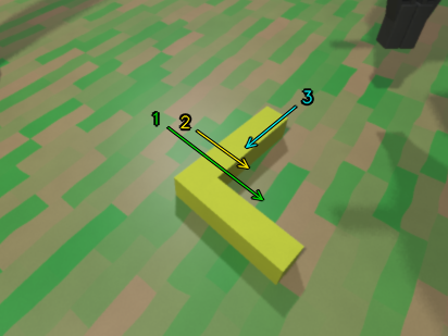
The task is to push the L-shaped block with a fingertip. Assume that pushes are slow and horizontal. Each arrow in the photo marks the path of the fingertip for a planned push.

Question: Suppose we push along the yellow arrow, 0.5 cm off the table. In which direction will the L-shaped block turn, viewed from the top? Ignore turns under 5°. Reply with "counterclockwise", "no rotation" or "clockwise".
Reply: clockwise

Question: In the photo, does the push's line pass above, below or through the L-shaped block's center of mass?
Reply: Above it

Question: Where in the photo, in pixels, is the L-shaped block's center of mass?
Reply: [238, 180]

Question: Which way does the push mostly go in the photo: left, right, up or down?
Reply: right
